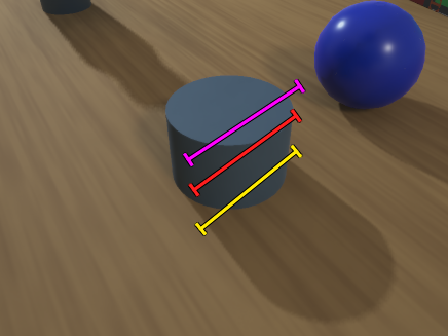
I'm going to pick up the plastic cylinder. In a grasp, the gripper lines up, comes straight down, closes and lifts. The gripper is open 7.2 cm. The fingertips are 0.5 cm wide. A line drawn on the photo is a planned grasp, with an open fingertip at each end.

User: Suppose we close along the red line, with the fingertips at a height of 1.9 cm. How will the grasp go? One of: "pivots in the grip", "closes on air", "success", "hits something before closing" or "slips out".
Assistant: success
